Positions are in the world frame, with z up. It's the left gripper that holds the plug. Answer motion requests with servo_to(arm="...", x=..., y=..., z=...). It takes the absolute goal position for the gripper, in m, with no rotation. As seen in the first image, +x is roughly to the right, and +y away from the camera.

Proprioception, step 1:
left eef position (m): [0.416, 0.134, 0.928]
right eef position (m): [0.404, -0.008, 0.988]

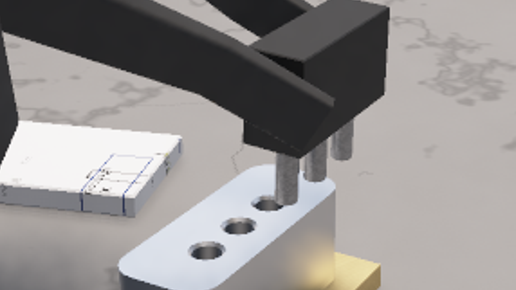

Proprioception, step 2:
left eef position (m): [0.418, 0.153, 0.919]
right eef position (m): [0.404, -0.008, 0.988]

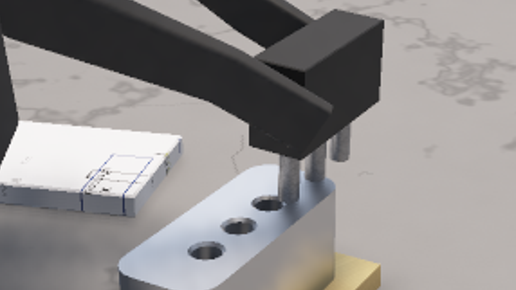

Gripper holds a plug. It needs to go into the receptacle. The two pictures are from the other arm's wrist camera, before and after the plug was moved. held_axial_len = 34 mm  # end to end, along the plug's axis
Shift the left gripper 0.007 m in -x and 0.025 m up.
servo_to(arm="left", x=0.411, y=0.153, z=0.944)
